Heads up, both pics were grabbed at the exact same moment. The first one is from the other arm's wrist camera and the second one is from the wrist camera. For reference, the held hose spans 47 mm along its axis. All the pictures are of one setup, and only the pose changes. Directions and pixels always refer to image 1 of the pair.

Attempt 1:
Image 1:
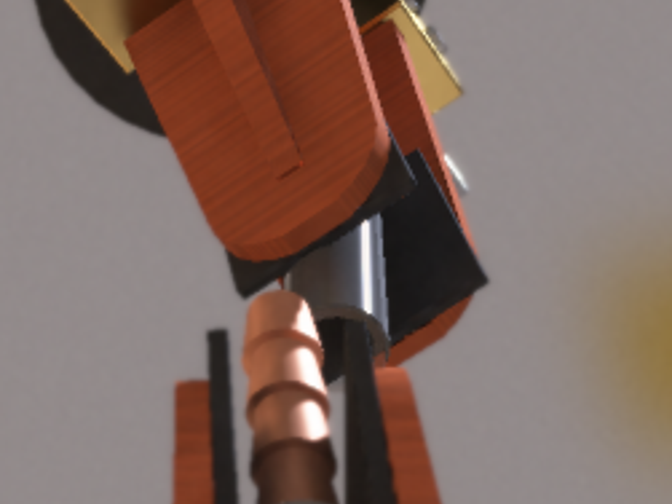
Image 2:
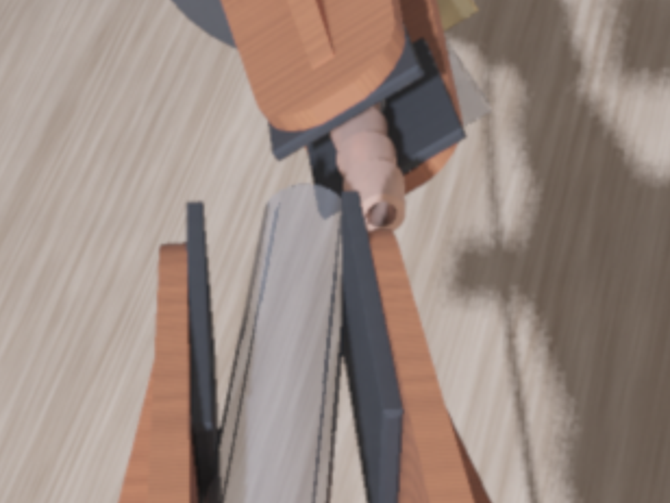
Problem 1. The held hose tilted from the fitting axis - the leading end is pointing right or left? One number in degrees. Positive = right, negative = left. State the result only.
-5

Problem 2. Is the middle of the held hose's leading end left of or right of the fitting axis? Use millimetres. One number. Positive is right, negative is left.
4

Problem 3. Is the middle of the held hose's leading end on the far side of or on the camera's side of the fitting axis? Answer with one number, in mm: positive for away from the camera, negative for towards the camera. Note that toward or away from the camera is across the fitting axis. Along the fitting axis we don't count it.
7

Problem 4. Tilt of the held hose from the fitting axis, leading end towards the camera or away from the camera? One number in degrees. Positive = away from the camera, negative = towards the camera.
-9
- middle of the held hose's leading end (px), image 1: [335, 351]
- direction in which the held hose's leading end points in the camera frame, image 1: [-0.06, 0.45, -0.89]

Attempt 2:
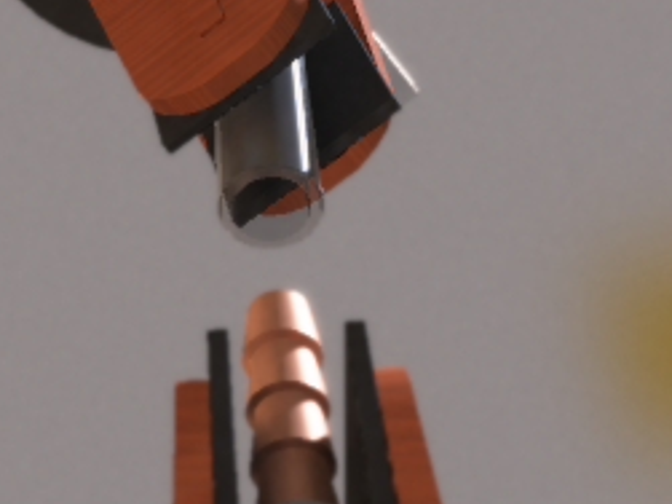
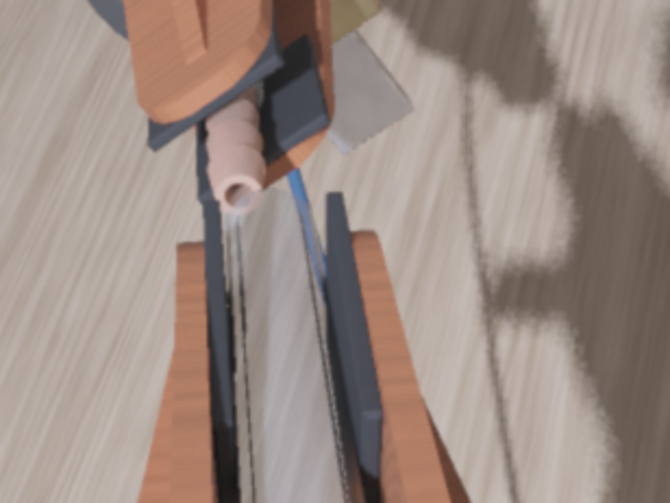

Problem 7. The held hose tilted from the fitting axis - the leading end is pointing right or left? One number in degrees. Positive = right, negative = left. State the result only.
-1

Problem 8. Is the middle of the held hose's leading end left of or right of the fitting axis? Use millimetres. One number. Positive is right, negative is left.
0

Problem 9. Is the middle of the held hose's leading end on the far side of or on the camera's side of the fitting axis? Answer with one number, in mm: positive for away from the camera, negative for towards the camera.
-4

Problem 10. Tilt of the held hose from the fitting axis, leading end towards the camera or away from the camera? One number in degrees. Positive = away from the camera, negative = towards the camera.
0
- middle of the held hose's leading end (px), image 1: [271, 209]
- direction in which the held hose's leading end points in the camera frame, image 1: [0.03, 0.57, -0.82]

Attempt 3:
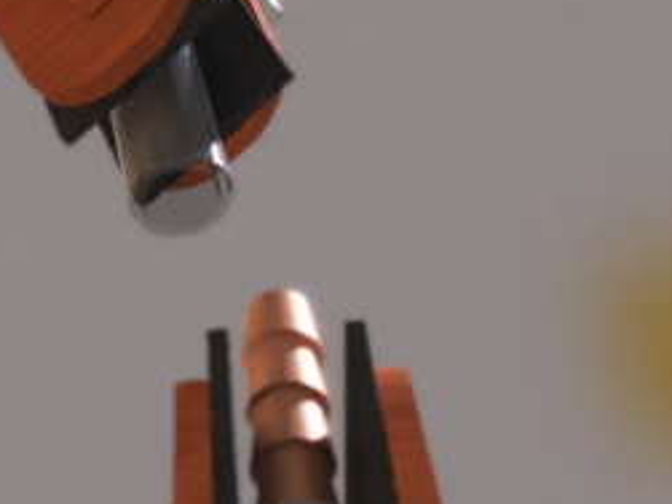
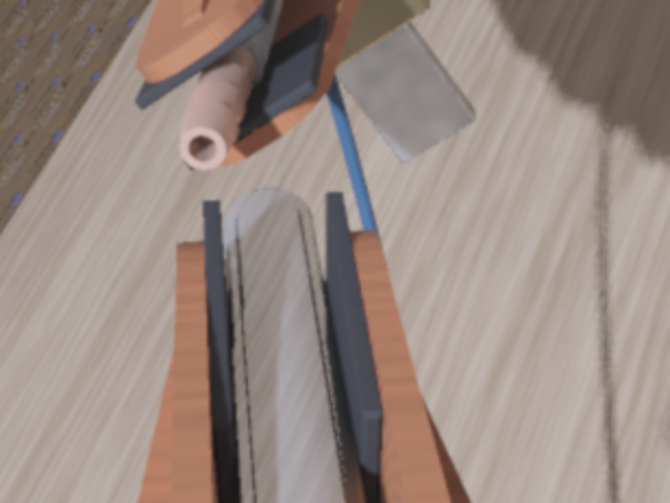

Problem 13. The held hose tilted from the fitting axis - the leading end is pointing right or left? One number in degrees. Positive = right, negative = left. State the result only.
8

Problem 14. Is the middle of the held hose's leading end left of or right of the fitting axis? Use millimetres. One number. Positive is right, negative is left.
-8

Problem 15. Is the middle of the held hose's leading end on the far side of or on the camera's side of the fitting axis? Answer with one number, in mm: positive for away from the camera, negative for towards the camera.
-5

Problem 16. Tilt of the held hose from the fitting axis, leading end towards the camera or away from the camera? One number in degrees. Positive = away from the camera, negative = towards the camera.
6
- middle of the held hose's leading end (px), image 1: [182, 199]
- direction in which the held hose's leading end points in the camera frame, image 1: [0.19, 0.64, -0.74]

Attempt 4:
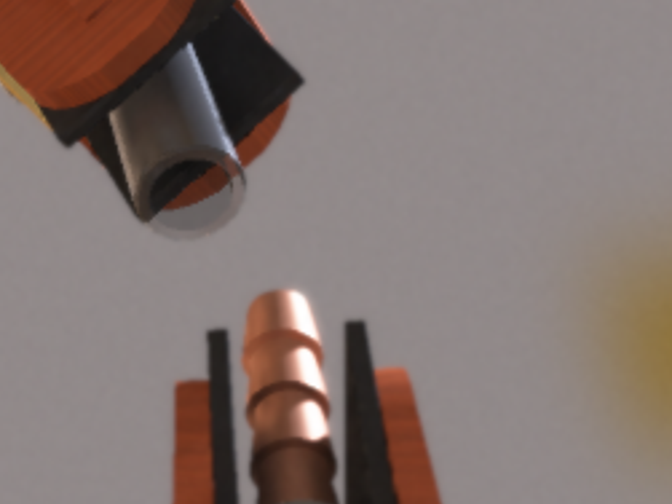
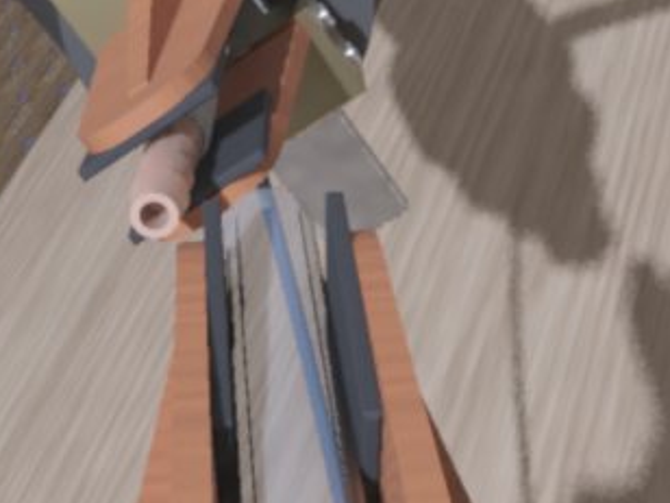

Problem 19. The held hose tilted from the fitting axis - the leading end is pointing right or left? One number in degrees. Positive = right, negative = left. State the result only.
10

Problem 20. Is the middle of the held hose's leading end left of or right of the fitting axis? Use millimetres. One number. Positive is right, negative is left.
-6

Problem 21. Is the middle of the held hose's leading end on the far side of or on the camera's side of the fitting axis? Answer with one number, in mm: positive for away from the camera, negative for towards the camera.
-10

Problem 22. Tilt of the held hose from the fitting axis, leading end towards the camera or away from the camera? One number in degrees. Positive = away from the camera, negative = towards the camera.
-1
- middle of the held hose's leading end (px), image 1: [191, 195]
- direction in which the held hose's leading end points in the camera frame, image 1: [0.22, 0.54, -0.82]

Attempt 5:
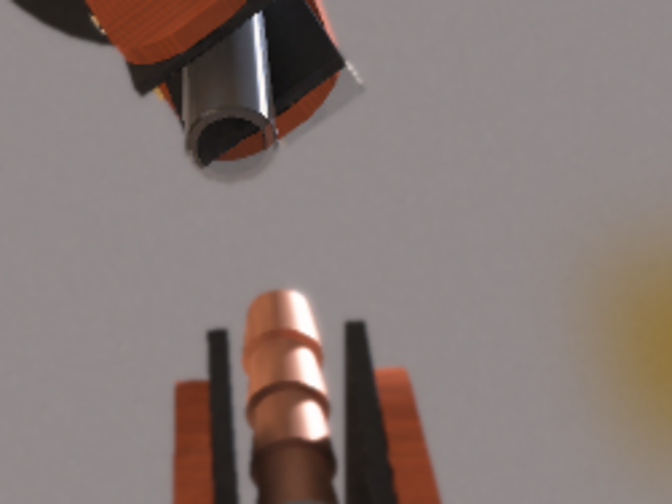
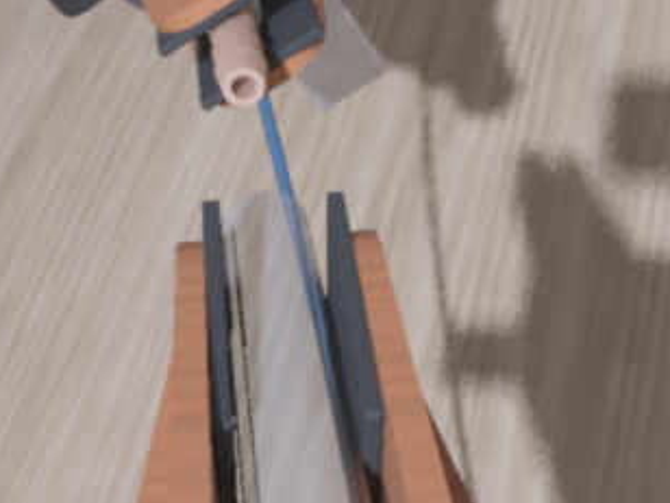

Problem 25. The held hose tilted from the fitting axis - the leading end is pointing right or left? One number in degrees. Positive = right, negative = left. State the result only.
0

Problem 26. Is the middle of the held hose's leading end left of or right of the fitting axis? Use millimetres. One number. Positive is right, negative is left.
-3

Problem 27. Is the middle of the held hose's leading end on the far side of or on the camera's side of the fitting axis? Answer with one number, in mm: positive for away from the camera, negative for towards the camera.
2

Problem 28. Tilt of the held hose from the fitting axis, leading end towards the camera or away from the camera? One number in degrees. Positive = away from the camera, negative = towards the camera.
-1
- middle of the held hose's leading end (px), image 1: [231, 146]
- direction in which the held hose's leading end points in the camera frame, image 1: [0.04, 0.57, -0.82]

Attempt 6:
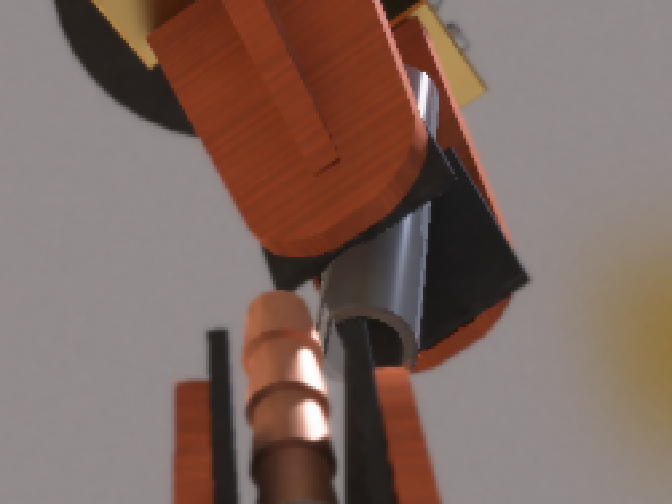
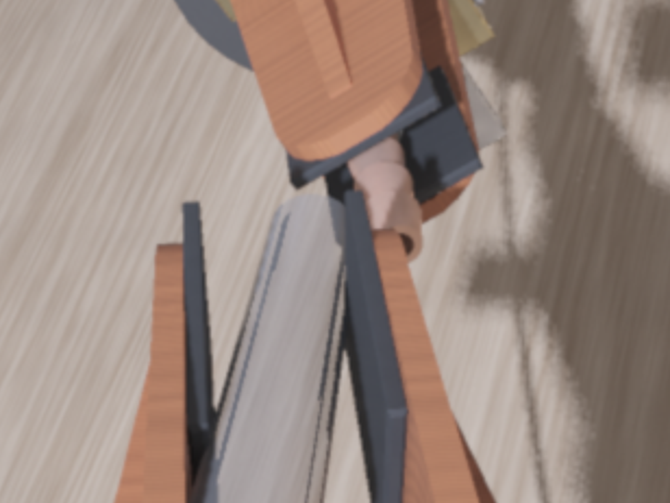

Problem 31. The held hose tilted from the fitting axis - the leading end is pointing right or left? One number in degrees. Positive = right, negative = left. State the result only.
-11

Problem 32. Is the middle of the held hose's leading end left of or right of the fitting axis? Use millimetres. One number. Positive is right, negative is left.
7

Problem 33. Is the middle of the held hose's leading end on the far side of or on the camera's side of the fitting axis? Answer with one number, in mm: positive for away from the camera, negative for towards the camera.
7

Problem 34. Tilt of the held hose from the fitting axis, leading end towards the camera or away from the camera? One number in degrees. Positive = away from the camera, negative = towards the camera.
-7
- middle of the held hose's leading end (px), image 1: [363, 349]
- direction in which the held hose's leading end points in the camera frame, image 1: [-0.16, 0.49, -0.86]
